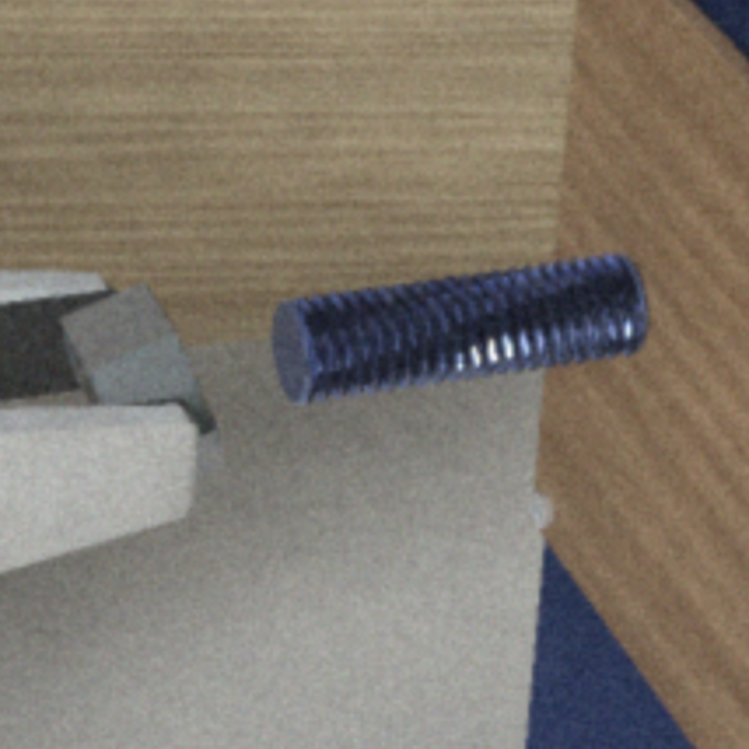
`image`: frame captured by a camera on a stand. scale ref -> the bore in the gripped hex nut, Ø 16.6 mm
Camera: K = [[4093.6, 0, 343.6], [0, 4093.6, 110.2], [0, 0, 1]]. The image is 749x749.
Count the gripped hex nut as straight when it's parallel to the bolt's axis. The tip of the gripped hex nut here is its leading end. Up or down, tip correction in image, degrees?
Down 15.7°
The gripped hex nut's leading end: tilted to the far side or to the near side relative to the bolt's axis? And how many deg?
10.6 degrees to the near side
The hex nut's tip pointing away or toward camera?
toward
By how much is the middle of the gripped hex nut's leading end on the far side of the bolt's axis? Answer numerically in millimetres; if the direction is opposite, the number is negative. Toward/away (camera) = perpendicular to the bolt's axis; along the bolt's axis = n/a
0.6
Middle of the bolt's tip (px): (288,352)
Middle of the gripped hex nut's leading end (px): (185,374)
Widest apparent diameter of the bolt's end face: 99 px
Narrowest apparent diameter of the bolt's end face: 31 px
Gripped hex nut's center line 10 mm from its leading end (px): (122,402)
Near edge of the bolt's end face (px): (303,350)
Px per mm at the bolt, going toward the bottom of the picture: 6.9
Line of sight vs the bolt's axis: 71.9 degrees
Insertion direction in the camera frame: [0.94, -0.12, 0.33]
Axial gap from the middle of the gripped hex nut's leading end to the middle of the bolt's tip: 15.7 mm
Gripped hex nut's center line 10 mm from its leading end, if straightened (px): (119,384)
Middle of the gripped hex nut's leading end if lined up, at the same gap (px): (186,367)
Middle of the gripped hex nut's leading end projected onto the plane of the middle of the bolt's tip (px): (288,359)
